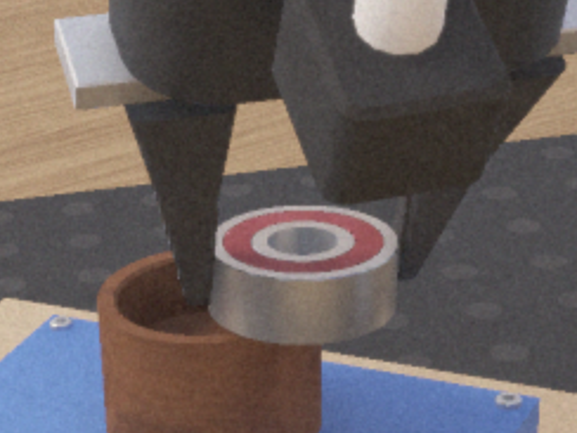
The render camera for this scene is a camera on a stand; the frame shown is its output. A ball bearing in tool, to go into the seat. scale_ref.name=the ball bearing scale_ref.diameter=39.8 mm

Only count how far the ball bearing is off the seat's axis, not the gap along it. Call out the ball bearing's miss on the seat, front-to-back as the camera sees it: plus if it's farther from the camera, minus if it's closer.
-11.6 mm
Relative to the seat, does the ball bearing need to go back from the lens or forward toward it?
Back from the lens, 11.6 mm.
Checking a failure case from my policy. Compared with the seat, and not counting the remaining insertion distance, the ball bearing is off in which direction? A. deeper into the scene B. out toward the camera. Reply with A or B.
B
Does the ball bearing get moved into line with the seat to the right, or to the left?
left
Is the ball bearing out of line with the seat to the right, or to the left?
right
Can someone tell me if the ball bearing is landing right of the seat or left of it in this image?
It's landing right of it.
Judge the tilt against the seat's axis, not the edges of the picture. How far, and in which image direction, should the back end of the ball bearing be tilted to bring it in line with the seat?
2.0° to the left
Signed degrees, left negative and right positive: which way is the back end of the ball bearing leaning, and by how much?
+2.0°
